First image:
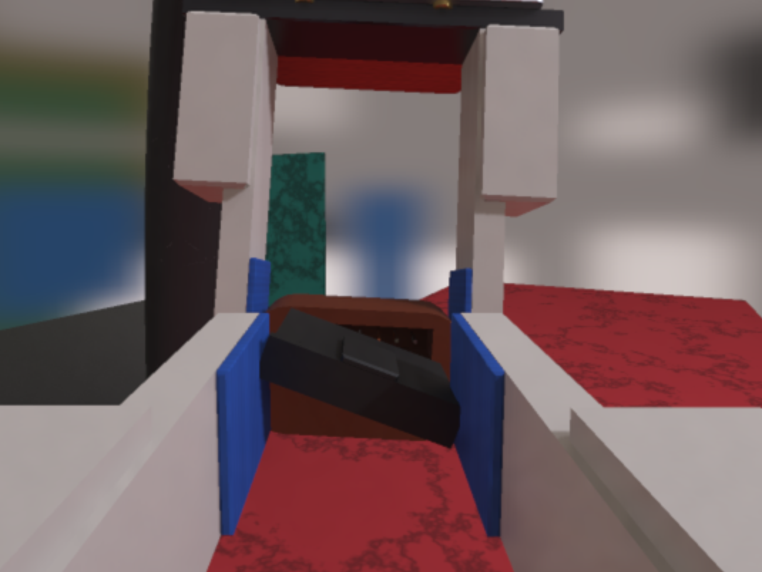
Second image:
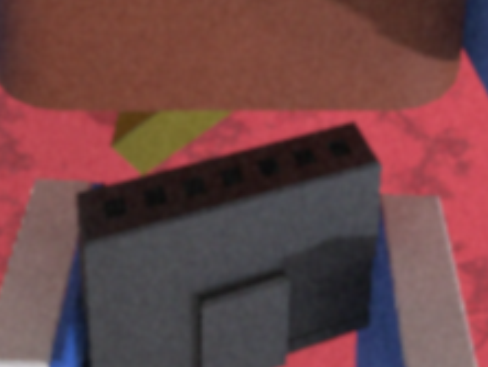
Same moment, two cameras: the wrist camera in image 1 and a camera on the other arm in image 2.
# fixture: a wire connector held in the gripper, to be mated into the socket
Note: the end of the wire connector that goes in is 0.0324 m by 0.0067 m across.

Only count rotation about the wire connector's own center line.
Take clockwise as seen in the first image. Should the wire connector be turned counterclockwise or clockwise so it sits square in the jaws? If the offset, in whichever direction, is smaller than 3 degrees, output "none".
counterclockwise
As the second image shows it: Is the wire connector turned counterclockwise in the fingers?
yes
